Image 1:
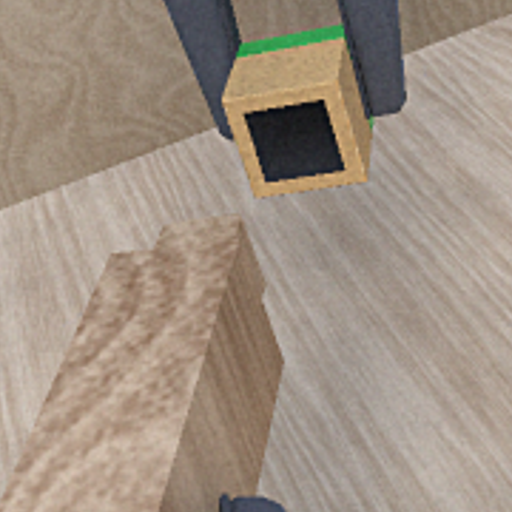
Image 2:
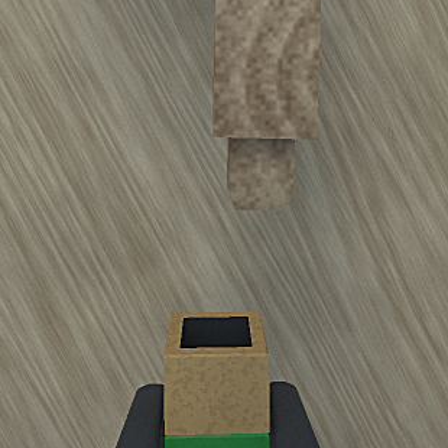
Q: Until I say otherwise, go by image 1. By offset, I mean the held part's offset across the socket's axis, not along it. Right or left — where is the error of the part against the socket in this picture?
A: Left
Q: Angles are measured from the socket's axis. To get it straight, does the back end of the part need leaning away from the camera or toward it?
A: Toward the camera
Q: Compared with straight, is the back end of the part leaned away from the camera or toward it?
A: Away from the camera
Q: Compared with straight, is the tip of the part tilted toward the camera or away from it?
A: The tip is tilted 2° toward the camera.
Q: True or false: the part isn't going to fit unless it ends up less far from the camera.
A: True
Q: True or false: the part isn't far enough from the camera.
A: False
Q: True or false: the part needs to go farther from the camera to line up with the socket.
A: False
